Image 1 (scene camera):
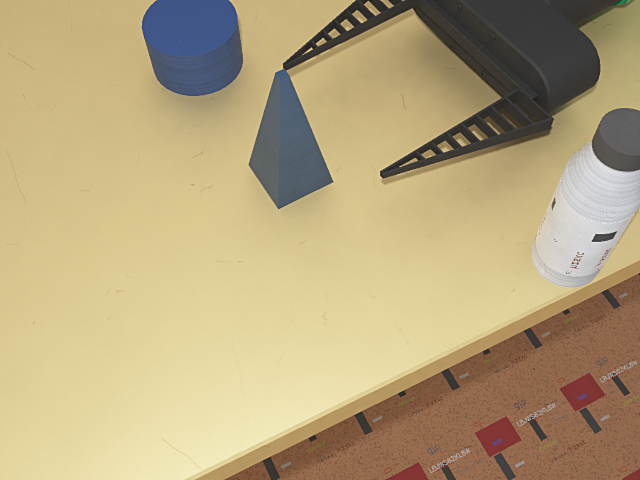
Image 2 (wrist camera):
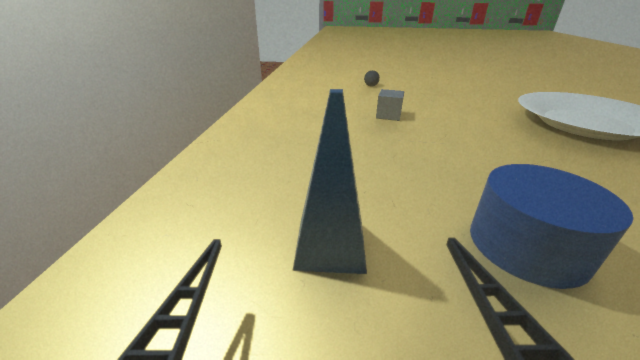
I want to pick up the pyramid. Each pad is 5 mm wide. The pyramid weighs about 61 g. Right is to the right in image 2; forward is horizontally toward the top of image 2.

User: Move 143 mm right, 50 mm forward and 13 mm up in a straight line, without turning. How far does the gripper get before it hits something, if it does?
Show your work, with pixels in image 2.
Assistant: Path of the gripper's tip: (335, 241) to (572, 167)
Height above the table: 35 mm to 48 mm
After 45 mm, a finger hits the cylinder at (527, 213).
Answer: About 45 mm
